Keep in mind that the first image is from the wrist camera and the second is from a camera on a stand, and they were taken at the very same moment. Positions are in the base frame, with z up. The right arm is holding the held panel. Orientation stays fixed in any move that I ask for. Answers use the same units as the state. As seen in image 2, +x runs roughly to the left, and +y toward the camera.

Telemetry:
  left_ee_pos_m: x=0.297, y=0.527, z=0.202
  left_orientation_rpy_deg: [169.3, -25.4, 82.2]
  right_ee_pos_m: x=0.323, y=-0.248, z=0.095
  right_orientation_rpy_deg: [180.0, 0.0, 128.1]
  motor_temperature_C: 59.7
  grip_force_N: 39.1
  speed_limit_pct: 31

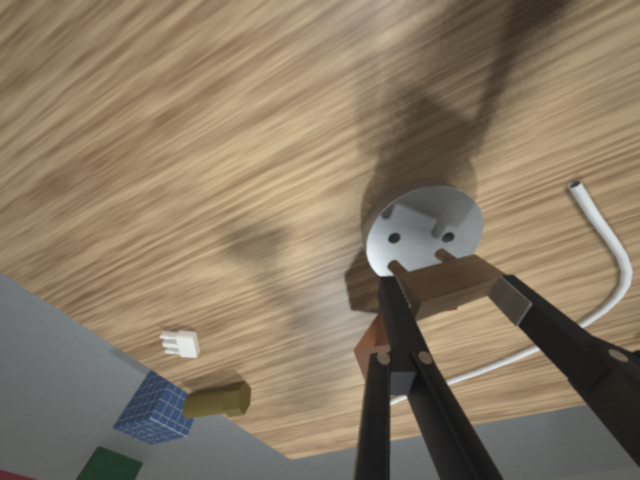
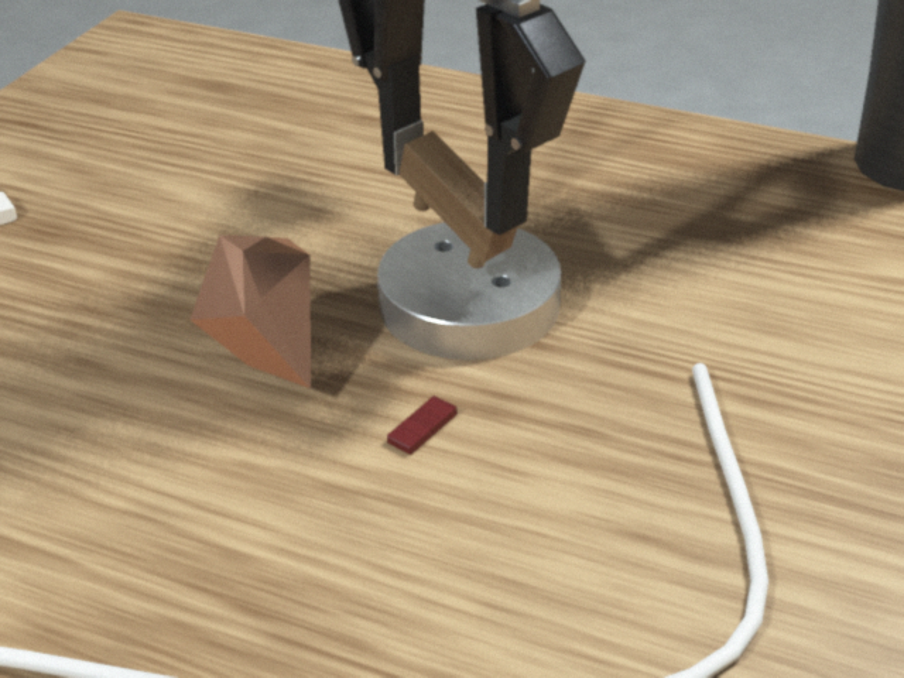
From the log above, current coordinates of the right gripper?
x=0.323, y=-0.248, z=0.095
